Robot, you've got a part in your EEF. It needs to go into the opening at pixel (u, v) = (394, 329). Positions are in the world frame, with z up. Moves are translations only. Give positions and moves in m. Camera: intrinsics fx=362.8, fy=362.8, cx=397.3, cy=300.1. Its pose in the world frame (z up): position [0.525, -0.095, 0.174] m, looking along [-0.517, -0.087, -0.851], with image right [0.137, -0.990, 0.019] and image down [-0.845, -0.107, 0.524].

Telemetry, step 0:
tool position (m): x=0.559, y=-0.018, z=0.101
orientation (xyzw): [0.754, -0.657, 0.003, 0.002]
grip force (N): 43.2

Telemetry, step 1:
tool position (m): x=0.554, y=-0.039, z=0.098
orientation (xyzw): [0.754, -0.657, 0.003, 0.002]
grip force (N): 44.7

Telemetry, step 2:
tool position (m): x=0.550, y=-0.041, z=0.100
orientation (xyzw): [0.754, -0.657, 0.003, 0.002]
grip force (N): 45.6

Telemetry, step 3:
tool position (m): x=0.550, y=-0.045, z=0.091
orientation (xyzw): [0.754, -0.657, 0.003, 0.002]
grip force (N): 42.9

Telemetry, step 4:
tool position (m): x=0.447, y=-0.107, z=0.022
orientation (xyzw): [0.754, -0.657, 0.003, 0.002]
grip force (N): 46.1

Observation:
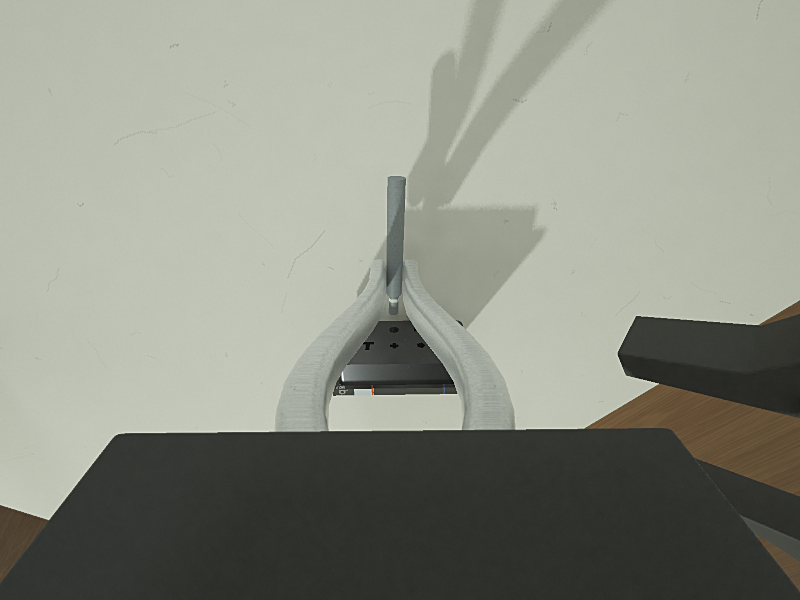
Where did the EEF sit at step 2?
x=0.550, y=-0.041, z=0.100
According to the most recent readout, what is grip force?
46.1 N
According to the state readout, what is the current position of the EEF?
x=0.447, y=-0.107, z=0.022
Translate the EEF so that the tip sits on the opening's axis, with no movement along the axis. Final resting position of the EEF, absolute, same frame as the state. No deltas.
x=0.447, y=-0.107, z=0.013
